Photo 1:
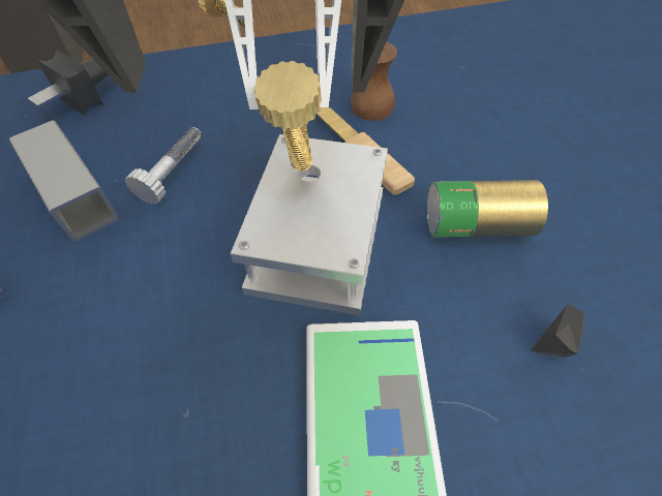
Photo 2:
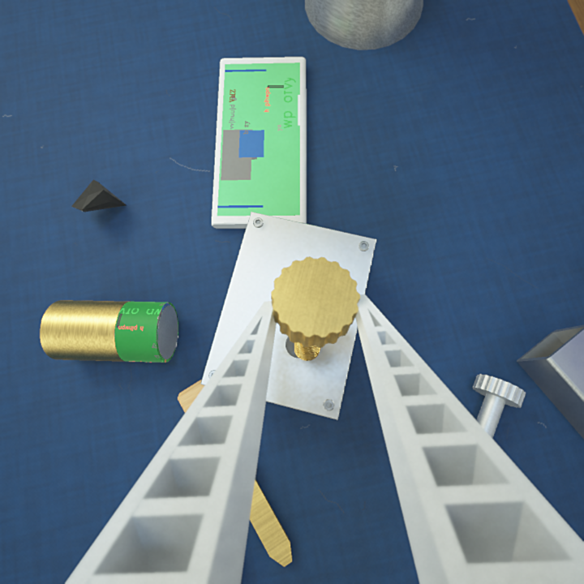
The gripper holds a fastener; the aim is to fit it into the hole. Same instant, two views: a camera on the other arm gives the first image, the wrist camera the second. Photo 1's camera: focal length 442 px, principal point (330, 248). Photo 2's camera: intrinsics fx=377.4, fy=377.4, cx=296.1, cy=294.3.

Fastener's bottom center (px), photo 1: (301, 162)
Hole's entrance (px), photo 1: (309, 173)
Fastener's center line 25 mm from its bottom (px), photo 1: (296, 134)
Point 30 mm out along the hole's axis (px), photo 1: (306, 130)
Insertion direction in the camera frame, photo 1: [0.01, 0.58, 0.81]
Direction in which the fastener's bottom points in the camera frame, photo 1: [0.05, 0.39, 0.92]
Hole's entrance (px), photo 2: (298, 344)
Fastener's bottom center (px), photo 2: (307, 348)
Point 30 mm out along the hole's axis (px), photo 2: (297, 338)
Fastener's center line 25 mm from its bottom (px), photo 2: (310, 330)
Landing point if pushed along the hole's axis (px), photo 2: (307, 349)
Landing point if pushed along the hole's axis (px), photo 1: (302, 170)
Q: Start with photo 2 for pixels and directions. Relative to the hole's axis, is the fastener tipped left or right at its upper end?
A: Right
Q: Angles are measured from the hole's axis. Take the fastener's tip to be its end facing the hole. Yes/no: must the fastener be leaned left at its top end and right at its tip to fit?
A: yes
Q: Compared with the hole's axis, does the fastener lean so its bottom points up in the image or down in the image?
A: Down
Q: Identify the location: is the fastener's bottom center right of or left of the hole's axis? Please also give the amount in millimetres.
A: 3.9 mm right
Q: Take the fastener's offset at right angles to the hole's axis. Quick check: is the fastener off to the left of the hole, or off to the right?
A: It's off to the right.
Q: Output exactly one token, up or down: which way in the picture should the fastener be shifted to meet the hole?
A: up
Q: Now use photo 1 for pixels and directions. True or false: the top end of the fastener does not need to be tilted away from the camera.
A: False
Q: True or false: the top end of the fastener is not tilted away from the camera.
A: True
